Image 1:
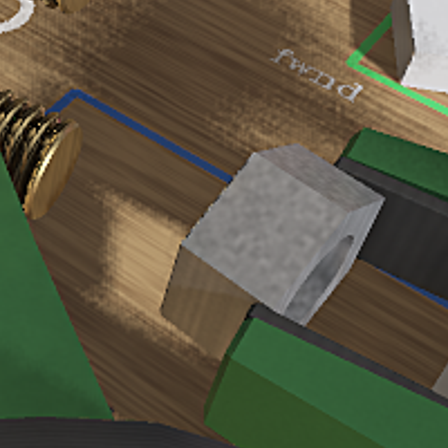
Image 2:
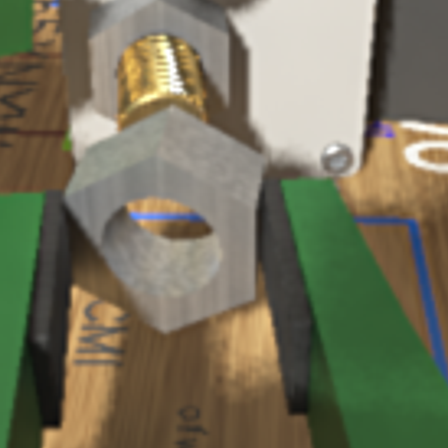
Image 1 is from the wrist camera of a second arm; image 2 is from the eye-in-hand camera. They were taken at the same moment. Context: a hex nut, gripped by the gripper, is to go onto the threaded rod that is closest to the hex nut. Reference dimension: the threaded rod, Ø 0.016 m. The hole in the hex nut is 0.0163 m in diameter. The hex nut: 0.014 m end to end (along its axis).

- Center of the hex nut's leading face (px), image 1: [227, 226]
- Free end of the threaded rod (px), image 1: [57, 173]
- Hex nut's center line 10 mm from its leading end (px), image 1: [290, 270]
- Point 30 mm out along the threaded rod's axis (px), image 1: [253, 269]
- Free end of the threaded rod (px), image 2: [163, 135]
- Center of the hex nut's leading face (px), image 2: [177, 195]
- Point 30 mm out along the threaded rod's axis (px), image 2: [169, 238]
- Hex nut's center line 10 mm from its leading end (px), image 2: [165, 234]
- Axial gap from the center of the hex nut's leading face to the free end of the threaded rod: 25 mm
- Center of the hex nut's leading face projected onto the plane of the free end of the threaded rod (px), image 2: [171, 114]
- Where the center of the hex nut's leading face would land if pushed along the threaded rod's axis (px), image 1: [65, 149]

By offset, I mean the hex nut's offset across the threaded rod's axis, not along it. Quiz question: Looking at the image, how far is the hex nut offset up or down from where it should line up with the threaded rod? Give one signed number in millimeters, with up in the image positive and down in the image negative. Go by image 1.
+4 mm

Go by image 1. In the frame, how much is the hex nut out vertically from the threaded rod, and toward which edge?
4 mm, toward the top edge

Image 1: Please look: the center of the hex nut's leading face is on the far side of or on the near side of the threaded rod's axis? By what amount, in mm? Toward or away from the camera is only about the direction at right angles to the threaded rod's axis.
Near side, 2 mm

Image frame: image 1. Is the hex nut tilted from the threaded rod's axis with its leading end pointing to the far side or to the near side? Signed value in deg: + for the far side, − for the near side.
7.9

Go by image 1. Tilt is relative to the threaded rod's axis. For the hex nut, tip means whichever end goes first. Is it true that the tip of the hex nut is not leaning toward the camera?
Yes

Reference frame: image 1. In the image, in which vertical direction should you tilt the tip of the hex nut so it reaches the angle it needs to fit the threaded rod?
Down

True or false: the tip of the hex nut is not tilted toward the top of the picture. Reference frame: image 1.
False
